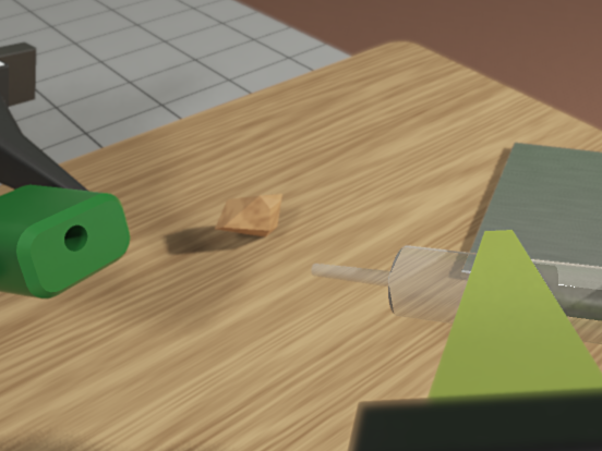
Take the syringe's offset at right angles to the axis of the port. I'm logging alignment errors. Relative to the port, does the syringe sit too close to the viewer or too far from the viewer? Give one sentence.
It sits too far from the viewer.
